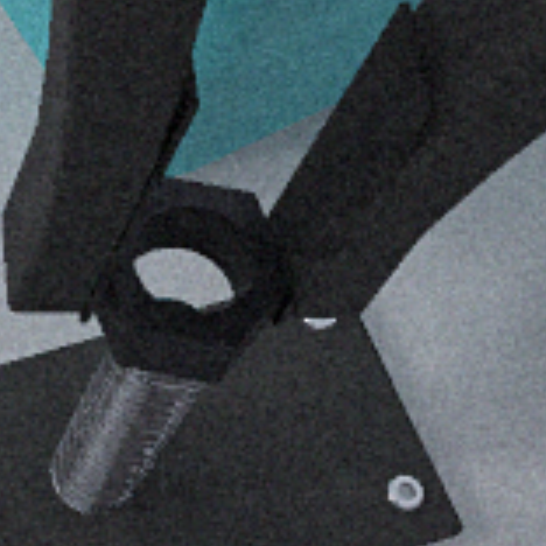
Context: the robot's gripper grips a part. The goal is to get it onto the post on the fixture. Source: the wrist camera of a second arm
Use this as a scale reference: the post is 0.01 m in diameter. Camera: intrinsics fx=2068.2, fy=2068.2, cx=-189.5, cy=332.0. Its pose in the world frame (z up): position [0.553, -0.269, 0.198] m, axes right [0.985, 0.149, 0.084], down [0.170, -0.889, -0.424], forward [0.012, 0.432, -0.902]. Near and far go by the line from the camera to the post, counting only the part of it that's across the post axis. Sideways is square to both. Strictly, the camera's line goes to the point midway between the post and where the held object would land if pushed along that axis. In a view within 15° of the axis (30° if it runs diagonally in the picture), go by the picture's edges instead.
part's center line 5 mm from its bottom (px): (186, 276)
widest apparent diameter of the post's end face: 101 px
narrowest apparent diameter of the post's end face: 87 px
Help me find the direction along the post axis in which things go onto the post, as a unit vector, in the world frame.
[0.00, 0.00, -1.00]
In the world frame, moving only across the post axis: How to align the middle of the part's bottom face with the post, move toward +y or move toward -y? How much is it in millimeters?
-y, 2 mm
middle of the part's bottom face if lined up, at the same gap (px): (180, 322)
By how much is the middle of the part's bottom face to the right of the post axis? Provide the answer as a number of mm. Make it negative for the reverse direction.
-1
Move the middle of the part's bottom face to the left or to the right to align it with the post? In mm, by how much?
right, 1 mm
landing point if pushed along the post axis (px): (165, 319)
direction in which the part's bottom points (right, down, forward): [-0.03, 0.42, 0.91]
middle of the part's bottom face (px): (176, 300)
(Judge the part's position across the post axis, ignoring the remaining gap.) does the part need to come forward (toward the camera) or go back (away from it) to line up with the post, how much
forward, 2 mm
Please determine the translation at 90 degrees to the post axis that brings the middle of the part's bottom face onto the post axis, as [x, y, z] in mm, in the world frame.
[0.6, -2.3, 0.0]
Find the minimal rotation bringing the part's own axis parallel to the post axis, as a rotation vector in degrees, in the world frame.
[-1, 3, 0]
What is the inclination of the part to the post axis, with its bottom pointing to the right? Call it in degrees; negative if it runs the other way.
3
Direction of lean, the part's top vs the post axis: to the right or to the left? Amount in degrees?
left, 3 deg
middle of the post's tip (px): (170, 341)
